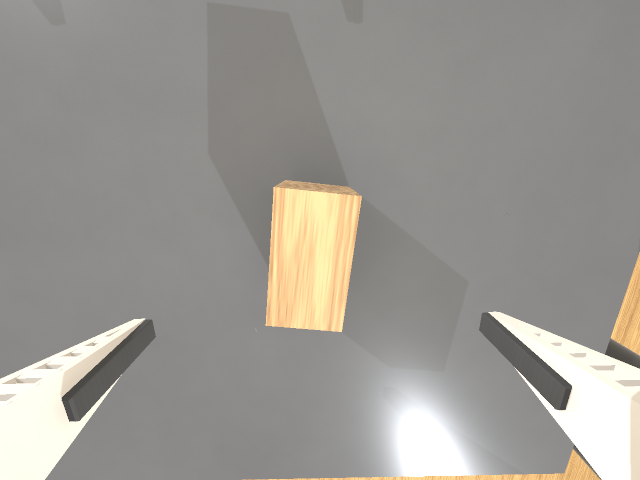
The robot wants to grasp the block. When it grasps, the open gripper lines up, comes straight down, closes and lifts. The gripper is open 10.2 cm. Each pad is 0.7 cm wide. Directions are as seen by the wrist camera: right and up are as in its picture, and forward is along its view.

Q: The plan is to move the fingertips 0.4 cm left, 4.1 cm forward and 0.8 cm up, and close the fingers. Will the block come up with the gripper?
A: Yes.

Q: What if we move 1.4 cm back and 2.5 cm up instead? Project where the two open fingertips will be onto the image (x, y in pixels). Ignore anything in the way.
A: [121, 249] and [511, 242]

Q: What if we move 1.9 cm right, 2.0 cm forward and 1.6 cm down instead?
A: [235, 353] and [498, 347]

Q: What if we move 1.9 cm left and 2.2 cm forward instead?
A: [141, 309] and [398, 304]

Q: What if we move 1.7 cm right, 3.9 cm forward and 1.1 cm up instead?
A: [243, 276] and [466, 272]

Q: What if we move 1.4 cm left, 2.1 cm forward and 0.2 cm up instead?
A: [152, 306] and [414, 301]

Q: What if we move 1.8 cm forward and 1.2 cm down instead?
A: [184, 344] and [451, 339]

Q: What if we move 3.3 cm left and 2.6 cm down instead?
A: [50, 410] and [376, 403]
